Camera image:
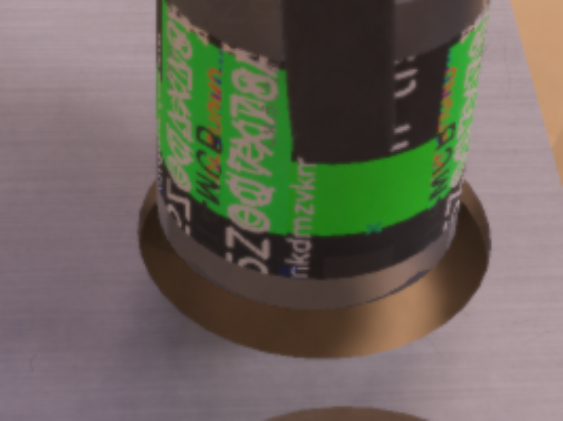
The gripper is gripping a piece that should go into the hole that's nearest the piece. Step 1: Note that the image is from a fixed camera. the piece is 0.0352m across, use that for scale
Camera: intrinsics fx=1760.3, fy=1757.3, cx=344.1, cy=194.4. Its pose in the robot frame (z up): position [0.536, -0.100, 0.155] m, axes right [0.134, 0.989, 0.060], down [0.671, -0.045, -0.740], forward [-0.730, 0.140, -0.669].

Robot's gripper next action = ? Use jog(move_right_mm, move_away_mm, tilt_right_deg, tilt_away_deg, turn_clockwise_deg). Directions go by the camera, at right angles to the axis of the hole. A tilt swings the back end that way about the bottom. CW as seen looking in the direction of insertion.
jog(1.1, 0.1, 0, 0, 0)

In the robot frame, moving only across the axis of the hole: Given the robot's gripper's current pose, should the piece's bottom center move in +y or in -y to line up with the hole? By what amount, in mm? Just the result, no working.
+y, 1 mm

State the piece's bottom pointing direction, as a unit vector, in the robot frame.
[0.00, -0.01, -1.00]

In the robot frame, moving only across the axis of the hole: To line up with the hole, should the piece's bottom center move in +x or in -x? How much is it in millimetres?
0 mm

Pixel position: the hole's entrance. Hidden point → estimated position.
[315, 228]

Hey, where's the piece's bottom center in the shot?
[307, 214]

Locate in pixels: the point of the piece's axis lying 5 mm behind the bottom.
[309, 183]

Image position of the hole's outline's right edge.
[490, 239]

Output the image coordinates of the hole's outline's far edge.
[322, 116]

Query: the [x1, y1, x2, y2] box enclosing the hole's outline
[139, 116, 490, 358]

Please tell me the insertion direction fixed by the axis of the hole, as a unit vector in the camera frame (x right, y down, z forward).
[-0.06, 0.74, 0.67]

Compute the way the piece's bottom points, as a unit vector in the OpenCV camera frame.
[-0.07, 0.74, 0.67]

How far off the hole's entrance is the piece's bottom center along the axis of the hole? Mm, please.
2 mm

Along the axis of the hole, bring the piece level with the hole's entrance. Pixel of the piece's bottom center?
[306, 228]

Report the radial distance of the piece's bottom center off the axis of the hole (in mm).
1 mm
